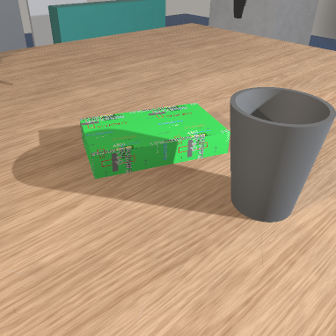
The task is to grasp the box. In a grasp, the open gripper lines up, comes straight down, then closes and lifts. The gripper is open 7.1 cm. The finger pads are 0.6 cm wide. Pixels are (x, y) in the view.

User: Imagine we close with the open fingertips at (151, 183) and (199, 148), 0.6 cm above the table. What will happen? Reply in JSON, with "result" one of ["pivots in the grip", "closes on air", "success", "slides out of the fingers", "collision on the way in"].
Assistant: {"result": "collision on the way in"}
